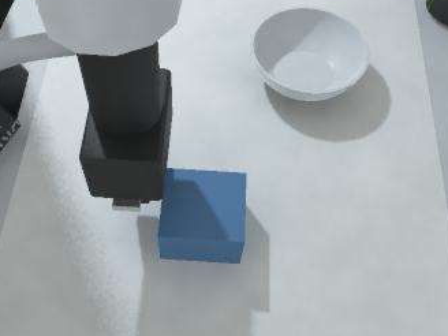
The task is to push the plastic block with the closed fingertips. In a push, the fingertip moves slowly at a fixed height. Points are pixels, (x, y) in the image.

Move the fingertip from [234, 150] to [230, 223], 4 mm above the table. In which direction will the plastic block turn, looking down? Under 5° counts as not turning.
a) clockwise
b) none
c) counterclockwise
a
